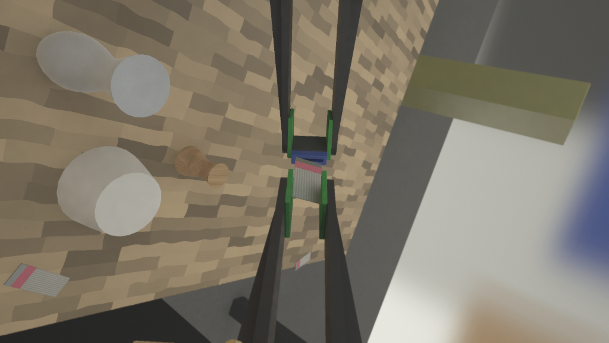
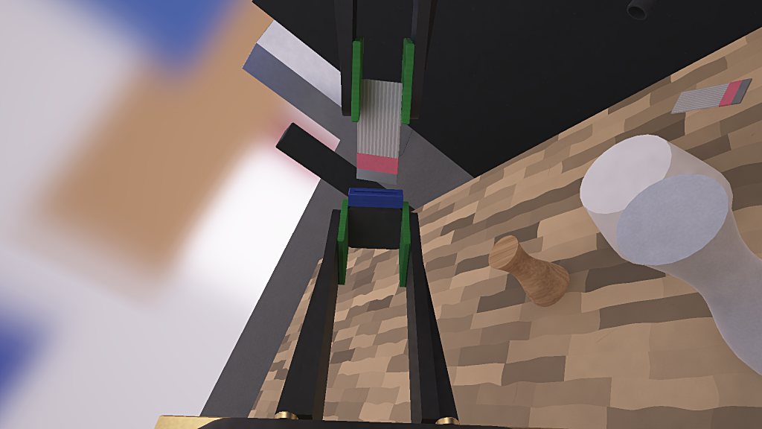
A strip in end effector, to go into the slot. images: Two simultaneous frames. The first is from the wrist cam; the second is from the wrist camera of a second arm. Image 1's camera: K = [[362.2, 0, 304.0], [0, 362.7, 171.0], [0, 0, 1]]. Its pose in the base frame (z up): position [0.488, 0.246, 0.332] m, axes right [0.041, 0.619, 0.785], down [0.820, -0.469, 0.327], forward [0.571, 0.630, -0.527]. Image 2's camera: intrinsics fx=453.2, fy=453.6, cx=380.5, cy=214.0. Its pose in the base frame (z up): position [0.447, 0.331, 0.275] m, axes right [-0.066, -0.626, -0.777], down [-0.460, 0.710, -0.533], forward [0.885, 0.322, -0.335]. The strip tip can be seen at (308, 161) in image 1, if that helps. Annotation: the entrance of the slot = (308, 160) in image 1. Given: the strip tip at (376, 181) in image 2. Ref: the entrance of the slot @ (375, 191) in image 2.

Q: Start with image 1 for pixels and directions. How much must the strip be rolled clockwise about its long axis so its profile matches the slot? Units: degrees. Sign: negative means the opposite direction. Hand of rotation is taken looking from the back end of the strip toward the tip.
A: -15
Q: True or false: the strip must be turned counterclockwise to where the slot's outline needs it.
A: True
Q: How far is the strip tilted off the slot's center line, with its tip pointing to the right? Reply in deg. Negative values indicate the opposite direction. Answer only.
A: 0
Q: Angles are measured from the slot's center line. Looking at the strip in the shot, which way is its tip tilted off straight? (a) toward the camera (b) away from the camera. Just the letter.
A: b
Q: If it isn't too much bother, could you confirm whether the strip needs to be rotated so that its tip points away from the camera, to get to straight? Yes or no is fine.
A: No
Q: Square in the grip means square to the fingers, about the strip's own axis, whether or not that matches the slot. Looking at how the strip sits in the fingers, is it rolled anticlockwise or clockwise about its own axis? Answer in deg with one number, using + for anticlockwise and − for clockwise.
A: -15
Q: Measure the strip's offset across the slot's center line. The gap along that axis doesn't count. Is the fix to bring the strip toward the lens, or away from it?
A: Away from the lens, 3 mm.
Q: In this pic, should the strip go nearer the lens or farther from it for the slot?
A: Farther
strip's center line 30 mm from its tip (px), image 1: (307, 193)
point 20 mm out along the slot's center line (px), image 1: (308, 181)
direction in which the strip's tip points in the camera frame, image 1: [0.02, -0.53, 0.85]
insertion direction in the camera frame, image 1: [0.03, -0.57, 0.82]
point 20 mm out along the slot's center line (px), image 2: (377, 139)
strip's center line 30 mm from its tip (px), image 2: (379, 98)
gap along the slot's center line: 5 mm
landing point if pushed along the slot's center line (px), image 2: (376, 194)
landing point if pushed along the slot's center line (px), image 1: (308, 156)
